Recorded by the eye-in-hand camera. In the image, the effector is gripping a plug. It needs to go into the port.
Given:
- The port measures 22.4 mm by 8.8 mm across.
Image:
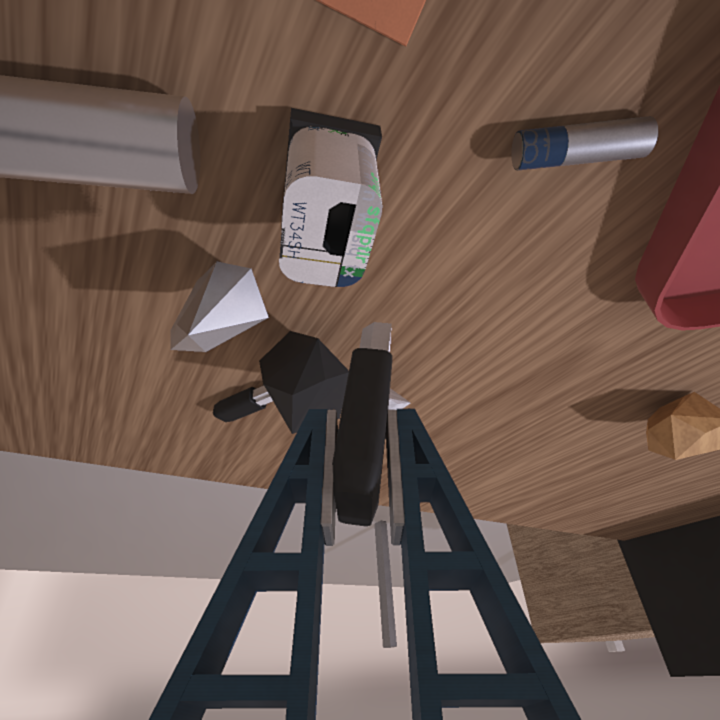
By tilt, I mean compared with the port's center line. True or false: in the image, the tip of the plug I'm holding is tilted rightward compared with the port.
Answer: True
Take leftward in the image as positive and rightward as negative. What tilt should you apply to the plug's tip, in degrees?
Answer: 10°
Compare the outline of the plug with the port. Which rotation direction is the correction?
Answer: Clockwise
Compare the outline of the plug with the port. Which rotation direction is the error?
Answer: Counterclockwise
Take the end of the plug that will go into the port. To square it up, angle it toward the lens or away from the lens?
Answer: Toward the lens
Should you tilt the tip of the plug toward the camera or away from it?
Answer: toward
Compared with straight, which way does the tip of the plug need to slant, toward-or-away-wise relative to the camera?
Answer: Toward the camera
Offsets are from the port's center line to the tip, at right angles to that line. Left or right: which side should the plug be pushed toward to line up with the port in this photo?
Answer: left
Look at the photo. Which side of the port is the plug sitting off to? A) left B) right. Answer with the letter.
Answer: B
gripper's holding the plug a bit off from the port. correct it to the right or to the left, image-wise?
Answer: to the left
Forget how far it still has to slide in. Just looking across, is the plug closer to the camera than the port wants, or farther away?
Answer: farther away
